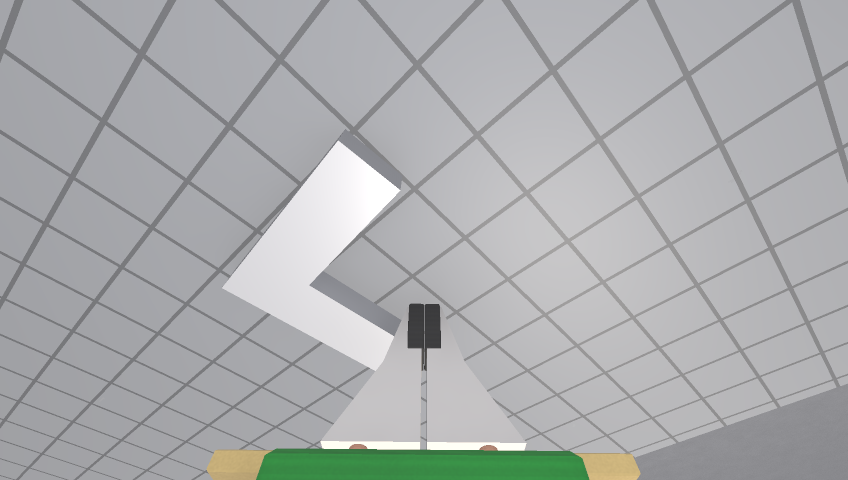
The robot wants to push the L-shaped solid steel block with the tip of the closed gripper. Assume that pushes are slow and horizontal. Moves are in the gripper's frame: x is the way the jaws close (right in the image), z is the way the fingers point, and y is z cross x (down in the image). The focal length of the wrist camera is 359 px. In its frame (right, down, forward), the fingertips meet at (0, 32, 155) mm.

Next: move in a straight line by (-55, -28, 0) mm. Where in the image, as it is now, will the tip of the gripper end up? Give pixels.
(284, 262)

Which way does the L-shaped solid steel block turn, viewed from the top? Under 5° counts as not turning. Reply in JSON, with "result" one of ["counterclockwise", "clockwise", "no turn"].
{"result": "no turn"}

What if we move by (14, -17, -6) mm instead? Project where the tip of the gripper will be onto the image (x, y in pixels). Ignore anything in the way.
(459, 295)

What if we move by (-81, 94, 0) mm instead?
(283, 429)
